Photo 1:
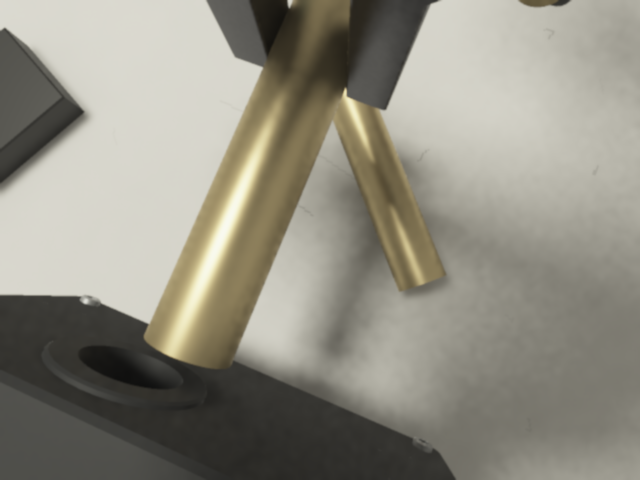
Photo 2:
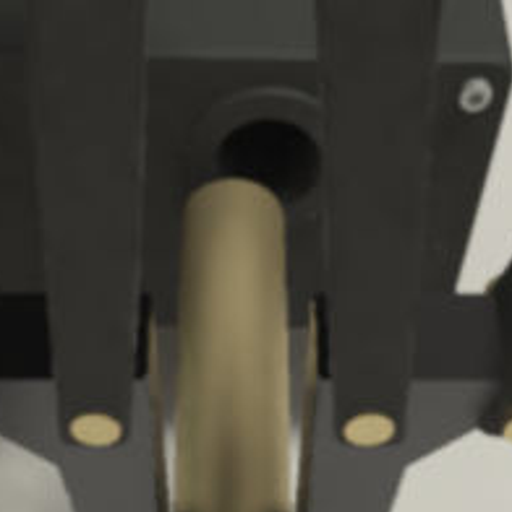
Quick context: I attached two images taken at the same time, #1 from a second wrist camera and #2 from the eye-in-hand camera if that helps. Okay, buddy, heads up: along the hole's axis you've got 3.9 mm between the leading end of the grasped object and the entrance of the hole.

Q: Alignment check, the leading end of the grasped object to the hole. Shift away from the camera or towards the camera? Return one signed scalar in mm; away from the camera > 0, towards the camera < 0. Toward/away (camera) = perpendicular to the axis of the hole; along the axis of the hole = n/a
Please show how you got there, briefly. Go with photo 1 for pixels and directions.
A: Photo 1: leading end at [188, 350], hole at [132, 366]
Photo 2: leading end at [232, 221], hole at [267, 166]
Let g be the gap along the axis, d the offset away from photo 1's camera, and s the offset to the right in photo 1
s ≈ 7.3 mm
In photo 1 it looks 5.1 mm out along the axis: 0.96 g + 0.3 d - 0.01 s = 5.1
In photo 2 it looks 7.8 mm out along the axis: 0.63 g + 0.74 d + 0.21 s = 7.8
Solving: g = 3.7 mm, d = 5.3 mm
Answer: -5.3
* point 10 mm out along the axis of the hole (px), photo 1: [159, 307]
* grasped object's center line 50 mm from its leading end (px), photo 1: [296, 99]
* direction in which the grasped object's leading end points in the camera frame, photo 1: [-0.37, 0.92, -0.11]
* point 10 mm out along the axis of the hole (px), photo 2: [268, 212]
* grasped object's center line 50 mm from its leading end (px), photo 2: [232, 486]
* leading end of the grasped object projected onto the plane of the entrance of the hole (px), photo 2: [232, 203]
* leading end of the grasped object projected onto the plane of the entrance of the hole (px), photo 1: [179, 371]
